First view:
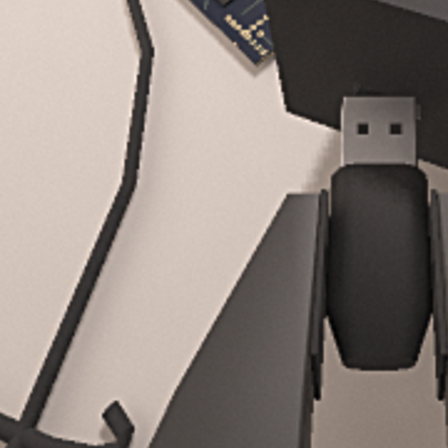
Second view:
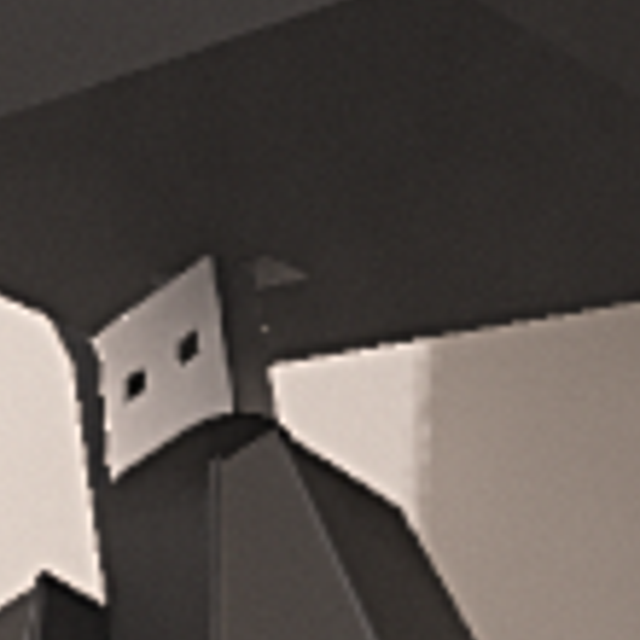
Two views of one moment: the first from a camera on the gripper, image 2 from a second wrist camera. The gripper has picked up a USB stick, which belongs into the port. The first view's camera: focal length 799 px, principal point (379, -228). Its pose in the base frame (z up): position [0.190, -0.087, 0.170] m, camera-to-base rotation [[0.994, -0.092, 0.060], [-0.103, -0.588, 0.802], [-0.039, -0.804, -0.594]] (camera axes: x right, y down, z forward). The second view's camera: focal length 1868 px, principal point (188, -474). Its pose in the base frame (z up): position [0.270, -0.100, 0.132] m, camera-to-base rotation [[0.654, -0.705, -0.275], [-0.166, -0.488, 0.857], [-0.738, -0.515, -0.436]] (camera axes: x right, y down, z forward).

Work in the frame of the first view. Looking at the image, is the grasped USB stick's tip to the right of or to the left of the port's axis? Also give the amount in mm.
Left, 1.1 mm
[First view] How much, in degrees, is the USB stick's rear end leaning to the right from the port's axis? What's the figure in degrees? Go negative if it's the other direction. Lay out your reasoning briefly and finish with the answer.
Tip at (379, 102)
30 mm back along its center line: (379, 307)
If it were straight, that would be at (301, 289)
The difference has a component of 78.9 px to the right
At about 7.37 px/mm, that's 78.9 / 7.37 = 10.7 mm
Its rear end leans asin(10.7 / 30) = 21° that way, so its tip points to the left
Answer: 21
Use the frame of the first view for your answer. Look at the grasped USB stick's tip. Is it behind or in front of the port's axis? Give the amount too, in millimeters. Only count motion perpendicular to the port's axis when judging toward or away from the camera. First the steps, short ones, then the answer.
The first view: tip at (379, 102), port at (387, 101)
The second view: tip at (175, 301), port at (227, 278)
Let g be the gap along the axis, d the offset away from the first view's camera, and s the offset to the right in the first view
s ≈ -1.1 mm
In the first view it looks 0.8 mm out along the axis: 0.88 g + 0.47 d = 0.8
In the second view it looks -3.4 mm across the axis (right is positive): 0.59 d + 0.81 s = -3.4
Solving: g = 3.2 mm, d = -4.3 mm
Answer: In front, 4.3 mm
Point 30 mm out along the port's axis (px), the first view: (314, 279)
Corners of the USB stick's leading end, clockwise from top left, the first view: (343, 95), (415, 95), (414, 109), (343, 109)
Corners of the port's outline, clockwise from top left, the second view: (147, 279), (260, 253), (309, 277), (196, 301)
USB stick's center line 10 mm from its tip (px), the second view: (191, 436)
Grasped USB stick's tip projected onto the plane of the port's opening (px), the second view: (182, 257)
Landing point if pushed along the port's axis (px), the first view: (385, 86)
